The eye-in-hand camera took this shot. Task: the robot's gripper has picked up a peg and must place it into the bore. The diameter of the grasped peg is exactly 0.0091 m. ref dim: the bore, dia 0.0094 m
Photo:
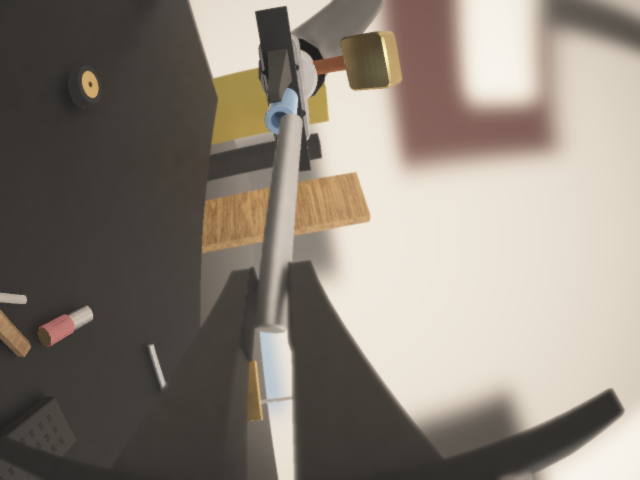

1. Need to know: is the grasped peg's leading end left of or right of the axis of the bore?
right

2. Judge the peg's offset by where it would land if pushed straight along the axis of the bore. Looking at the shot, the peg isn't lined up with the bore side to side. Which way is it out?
Right

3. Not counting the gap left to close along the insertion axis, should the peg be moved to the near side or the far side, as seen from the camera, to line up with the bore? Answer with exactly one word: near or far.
far

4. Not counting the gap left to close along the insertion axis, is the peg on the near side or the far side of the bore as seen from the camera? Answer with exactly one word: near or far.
near

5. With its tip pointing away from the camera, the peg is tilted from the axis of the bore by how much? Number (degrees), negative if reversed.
-23

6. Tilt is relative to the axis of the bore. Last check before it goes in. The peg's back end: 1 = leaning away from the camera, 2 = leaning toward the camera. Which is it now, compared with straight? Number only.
1
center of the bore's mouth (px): (280, 120)
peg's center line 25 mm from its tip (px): (286, 166)
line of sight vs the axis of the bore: 17 degrees
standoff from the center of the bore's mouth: 28.6 mm
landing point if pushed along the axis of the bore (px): (293, 105)
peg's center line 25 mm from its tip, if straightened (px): (288, 142)
